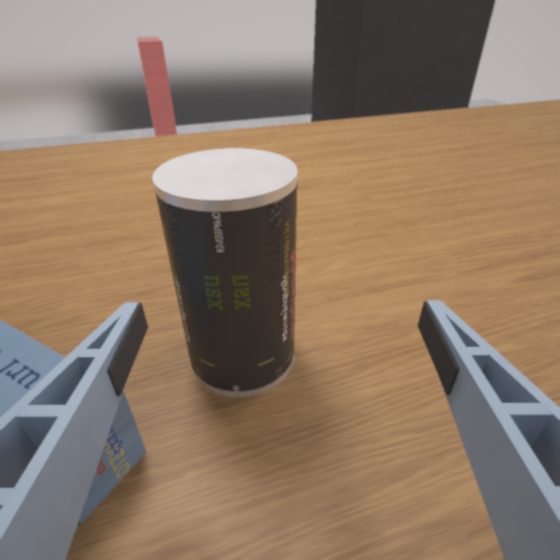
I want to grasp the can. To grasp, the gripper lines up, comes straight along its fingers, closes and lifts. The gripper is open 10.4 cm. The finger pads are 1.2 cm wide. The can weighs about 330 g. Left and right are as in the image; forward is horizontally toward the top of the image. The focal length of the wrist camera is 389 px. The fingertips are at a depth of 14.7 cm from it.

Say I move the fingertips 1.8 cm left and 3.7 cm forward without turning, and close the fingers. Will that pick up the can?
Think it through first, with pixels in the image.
Open fingertips: (127, 262) and (356, 260)
Their height above the table: 8.9 cm
Way in: clear.
The fingers overlap it by 0.6 cm from their tips.
They only catch its edge, so the first finger pushes it aside.
Answer: No

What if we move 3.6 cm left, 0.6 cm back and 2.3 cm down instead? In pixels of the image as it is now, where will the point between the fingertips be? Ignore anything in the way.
(193, 367)

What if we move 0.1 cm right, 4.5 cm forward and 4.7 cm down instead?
(284, 325)
